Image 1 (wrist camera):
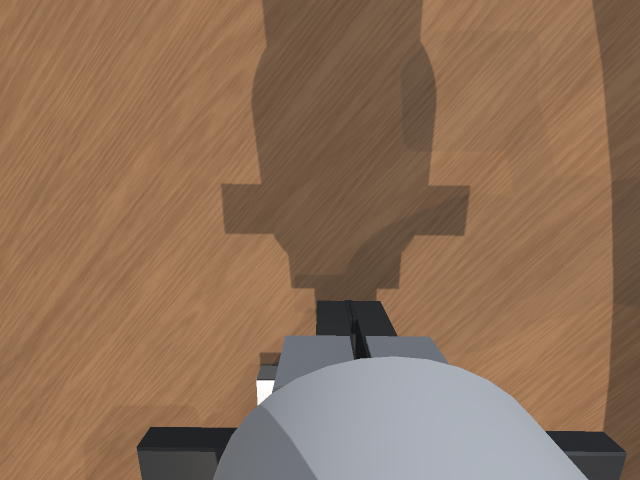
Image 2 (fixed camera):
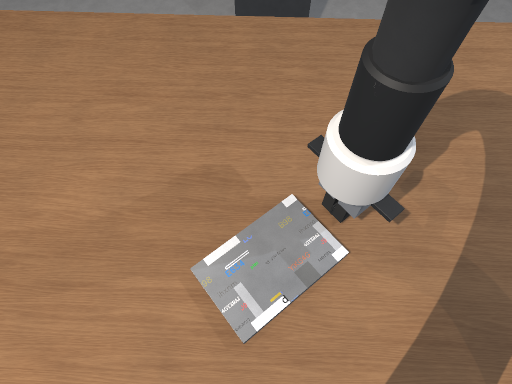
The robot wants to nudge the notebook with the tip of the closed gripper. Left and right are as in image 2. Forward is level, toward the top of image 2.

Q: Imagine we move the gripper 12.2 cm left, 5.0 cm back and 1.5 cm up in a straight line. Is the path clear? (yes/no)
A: no
